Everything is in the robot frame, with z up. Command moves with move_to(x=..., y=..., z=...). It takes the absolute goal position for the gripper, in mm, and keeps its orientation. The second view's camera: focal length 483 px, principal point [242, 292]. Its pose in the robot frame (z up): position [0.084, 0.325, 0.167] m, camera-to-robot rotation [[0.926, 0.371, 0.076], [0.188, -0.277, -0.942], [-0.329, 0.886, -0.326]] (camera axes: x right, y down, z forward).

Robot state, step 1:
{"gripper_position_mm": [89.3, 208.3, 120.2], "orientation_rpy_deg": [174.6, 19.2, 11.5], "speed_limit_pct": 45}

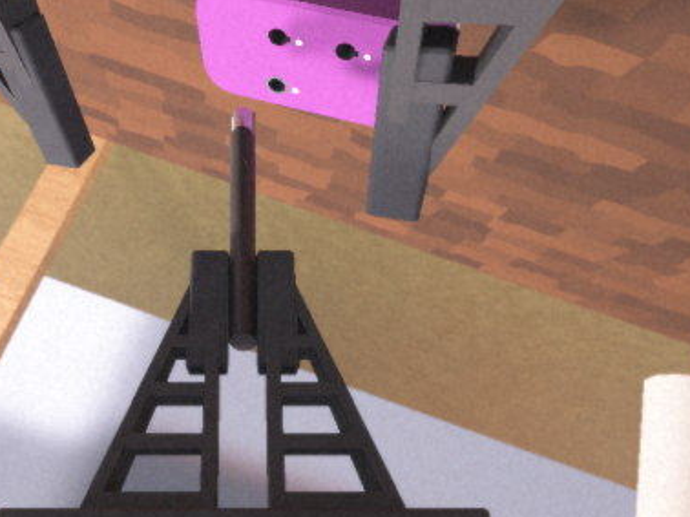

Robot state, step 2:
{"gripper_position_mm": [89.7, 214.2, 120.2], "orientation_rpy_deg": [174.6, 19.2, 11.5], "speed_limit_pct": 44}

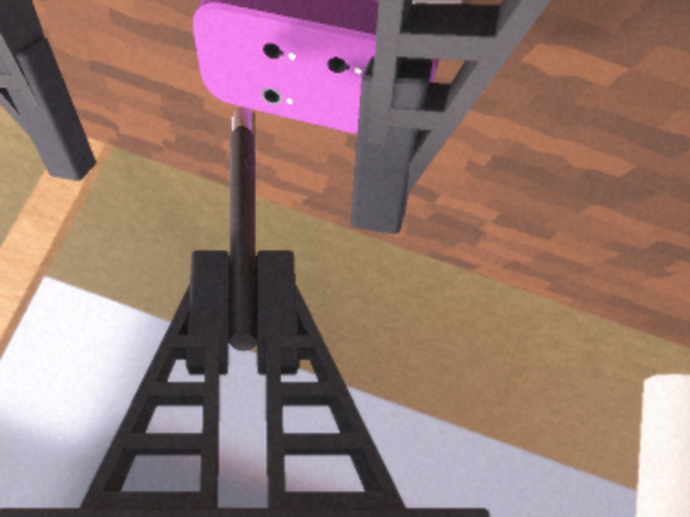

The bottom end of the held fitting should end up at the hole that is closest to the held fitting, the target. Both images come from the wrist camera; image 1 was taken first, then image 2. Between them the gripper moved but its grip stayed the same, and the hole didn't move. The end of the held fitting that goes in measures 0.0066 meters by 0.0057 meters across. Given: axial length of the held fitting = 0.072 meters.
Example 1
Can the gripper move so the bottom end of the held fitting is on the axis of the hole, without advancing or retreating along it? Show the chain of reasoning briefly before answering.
Now at [89.7, 214.2, 120.2]
Move by [0.4, -2.5, 0.0]
x: 89.7 + 0.4 = 90.1
y: 214.2 - 2.5 = 211.7
z: 120.2 + 0.0 = 120.2
Final answer: move_to(x=90.1, y=211.7, z=120.2)

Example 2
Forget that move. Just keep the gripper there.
move_to(x=89.7, y=214.2, z=120.2)
